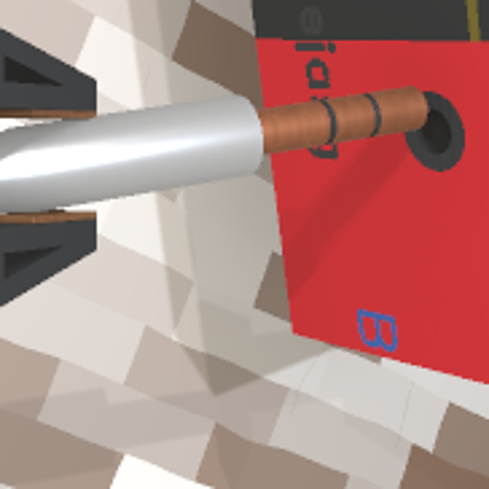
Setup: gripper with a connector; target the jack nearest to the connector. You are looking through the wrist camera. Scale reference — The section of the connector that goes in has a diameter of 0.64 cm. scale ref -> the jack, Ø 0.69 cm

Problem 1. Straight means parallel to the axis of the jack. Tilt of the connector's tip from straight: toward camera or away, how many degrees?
Toward, 7°

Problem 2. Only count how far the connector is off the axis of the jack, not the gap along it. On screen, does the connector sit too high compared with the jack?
Yes

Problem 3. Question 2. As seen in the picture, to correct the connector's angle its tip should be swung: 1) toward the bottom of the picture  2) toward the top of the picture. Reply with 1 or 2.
2

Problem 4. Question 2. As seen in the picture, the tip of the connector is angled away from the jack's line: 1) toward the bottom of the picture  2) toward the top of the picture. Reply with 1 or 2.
1
